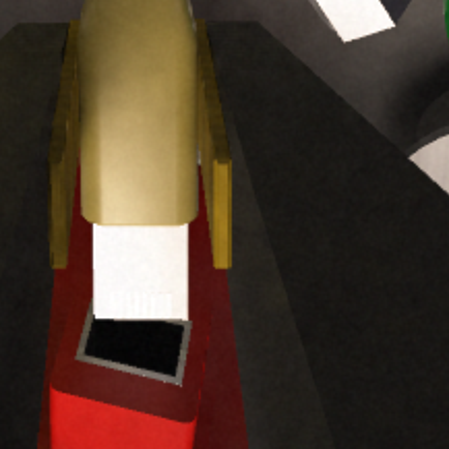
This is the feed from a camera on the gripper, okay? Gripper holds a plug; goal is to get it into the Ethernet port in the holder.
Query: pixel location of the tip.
[140, 303]

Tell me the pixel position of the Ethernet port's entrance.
[134, 340]

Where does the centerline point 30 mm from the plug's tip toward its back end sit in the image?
[137, 85]

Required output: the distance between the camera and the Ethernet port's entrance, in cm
15.1 cm

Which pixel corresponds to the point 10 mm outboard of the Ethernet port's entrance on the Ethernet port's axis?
[137, 293]

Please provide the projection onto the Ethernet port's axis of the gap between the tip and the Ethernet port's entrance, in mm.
9 mm

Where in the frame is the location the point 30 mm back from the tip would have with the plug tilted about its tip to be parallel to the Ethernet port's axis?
[152, 140]

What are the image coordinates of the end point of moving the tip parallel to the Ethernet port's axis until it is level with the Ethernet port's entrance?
[137, 347]

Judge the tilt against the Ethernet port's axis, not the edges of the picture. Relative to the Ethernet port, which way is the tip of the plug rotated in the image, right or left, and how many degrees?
Right, 4 degrees

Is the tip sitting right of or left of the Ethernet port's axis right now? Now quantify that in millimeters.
0 mm

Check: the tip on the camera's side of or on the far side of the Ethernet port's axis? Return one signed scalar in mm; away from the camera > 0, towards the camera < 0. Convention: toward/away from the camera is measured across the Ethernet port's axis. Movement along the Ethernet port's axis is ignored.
-1

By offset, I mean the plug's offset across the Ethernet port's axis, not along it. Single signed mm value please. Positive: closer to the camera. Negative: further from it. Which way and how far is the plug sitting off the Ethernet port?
1

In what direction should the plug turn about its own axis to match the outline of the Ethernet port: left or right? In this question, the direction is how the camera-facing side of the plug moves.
Left

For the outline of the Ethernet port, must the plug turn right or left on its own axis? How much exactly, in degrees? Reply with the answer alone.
Left, 11°

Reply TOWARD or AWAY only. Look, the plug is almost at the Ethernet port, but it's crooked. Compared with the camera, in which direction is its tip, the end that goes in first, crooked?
TOWARD

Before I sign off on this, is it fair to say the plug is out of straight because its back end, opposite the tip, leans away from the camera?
Yes
